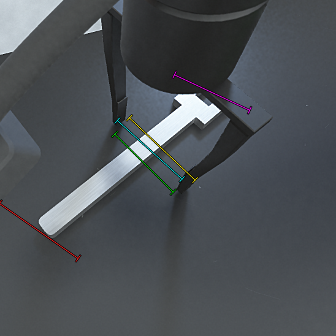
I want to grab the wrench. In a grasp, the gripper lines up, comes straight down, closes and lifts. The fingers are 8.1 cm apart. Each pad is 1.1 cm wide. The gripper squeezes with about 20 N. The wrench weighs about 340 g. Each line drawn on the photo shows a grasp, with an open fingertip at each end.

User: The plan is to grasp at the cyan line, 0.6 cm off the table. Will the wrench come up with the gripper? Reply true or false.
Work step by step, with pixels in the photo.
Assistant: Open fingertips: [117, 120] and [182, 179]
Way in: clear.
The fingers overlap it by 0.5 cm from their tips.
Width at the pads: 1.7 cm
Once gripped, the pads press on it head-on.
Weight: about 340 g
Center of mass: [146, 147], 0.1 cm horizontally from the middle of where it's gripped
The pads can hold that.
Answer: true
